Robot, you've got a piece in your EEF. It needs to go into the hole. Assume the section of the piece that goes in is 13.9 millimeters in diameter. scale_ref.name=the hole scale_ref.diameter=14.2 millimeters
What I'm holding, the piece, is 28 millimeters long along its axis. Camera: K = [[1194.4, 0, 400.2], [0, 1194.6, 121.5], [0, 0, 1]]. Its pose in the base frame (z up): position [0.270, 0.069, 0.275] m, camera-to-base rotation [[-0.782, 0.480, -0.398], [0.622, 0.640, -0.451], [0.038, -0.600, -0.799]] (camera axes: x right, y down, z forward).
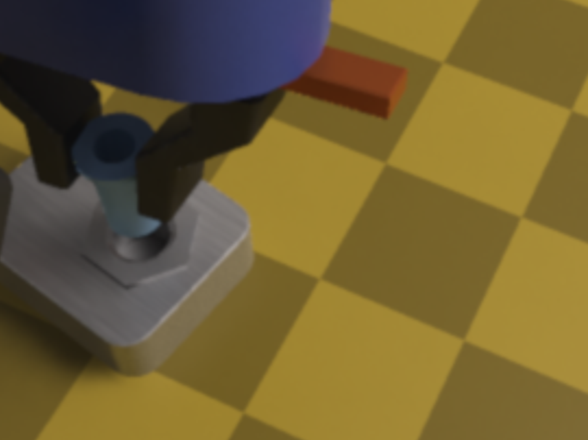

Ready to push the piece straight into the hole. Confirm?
Yes. It's lined up and straight, so push it straight in.
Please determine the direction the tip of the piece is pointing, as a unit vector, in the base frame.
[-0.03, 0.00, -1.00]
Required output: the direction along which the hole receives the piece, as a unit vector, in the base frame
[0.00, 0.00, -1.00]
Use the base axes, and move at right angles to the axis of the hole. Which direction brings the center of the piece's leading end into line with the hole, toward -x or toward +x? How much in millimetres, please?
0.0 mm
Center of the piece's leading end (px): (135, 212)
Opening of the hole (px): (141, 232)
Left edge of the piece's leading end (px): (107, 220)
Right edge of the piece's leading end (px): (163, 204)
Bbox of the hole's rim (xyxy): [112, 208, 169, 257]
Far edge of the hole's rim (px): (135, 209)
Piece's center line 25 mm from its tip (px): (117, 154)
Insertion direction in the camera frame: [-0.04, 0.60, 0.80]
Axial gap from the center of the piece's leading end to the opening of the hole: 8.9 mm
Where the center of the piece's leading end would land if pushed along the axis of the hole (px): (140, 232)
